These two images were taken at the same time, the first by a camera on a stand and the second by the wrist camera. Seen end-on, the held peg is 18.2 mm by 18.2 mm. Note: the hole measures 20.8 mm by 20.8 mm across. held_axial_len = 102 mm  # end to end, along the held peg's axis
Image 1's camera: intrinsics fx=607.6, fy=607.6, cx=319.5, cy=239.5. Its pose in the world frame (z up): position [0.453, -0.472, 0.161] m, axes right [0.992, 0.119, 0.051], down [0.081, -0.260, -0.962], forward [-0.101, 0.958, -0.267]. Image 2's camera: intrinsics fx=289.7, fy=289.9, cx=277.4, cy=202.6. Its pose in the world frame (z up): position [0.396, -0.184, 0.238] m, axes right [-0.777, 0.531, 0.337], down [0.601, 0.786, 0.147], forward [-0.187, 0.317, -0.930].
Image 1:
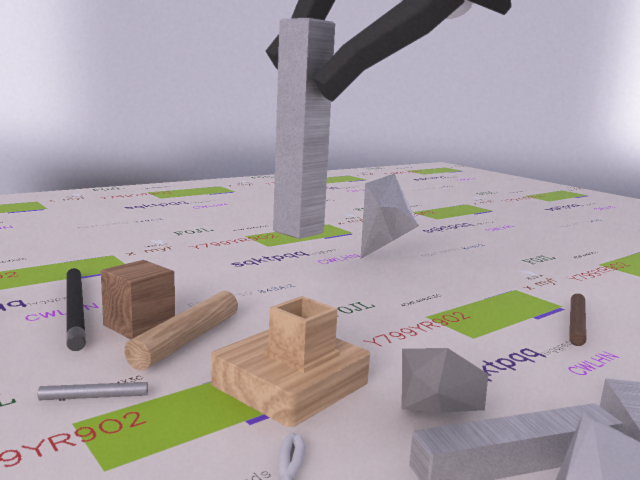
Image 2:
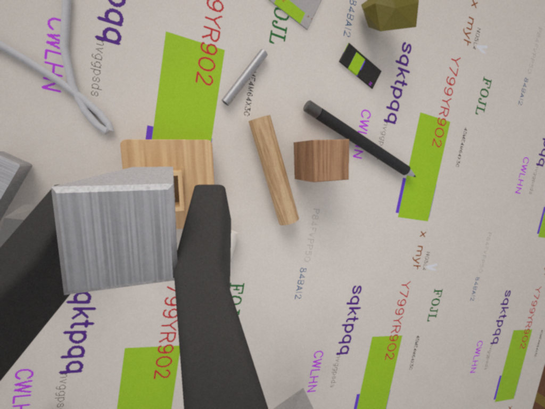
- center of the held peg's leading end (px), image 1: (298, 232)
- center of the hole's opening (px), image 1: (303, 308)
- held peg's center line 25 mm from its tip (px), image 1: (300, 184)
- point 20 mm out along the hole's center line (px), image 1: (305, 272)
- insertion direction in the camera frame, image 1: [-0.05, 0.96, 0.27]
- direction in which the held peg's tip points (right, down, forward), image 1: [-0.05, 0.96, 0.27]
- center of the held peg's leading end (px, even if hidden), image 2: (154, 185)
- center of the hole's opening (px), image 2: (161, 192)
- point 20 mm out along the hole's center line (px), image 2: (160, 196)
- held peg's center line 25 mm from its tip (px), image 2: (151, 190)
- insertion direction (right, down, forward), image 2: [-0.34, -0.15, 0.93]
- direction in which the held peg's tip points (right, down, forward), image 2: [-0.34, -0.15, 0.93]
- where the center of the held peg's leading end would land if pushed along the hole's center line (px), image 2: (158, 179)
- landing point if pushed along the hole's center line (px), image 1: (294, 312)
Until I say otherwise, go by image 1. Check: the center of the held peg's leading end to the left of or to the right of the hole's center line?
left
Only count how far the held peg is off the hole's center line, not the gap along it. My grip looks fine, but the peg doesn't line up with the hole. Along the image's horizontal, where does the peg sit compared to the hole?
To the left of it.
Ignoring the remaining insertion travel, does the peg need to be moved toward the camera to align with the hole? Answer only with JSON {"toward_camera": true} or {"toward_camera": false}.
{"toward_camera": false}
